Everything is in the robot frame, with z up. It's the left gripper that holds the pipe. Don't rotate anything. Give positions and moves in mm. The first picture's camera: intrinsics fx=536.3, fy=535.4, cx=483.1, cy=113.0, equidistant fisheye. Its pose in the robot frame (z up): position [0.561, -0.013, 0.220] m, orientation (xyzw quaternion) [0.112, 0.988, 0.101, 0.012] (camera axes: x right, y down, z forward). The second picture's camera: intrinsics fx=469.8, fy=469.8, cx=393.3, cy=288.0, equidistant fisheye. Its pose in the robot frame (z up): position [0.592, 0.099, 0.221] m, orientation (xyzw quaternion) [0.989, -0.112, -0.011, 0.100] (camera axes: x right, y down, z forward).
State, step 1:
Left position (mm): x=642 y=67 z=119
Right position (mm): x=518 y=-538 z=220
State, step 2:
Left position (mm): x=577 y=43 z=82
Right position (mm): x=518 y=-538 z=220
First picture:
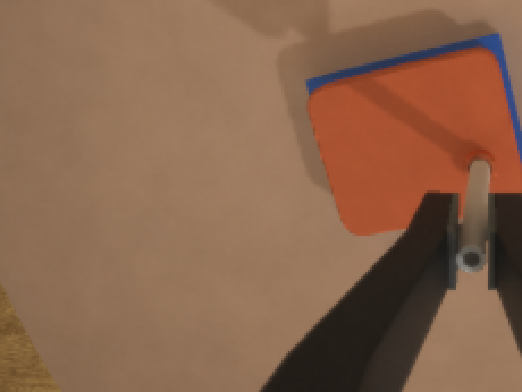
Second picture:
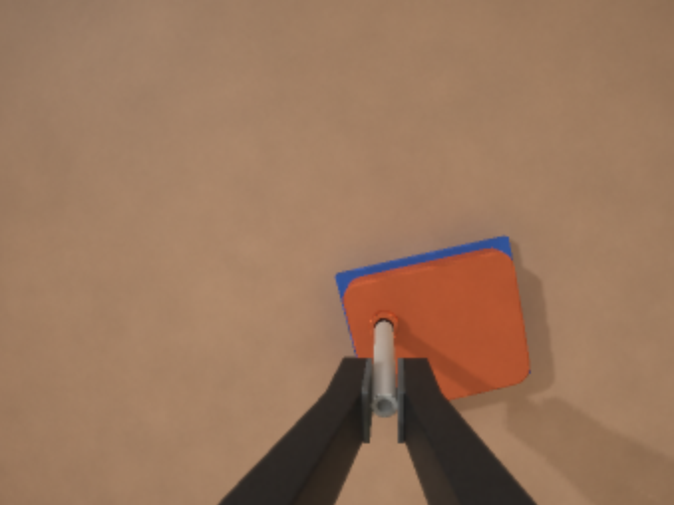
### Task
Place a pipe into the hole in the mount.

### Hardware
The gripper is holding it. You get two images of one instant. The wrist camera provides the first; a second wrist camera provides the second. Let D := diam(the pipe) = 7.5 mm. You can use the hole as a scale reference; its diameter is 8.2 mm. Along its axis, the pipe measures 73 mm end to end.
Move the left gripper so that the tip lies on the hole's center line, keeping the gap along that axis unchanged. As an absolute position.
x=577 y=44 z=82
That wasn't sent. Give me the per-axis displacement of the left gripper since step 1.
x=-65 y=-24 z=-37
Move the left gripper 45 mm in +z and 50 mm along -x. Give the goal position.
x=527 y=43 z=127
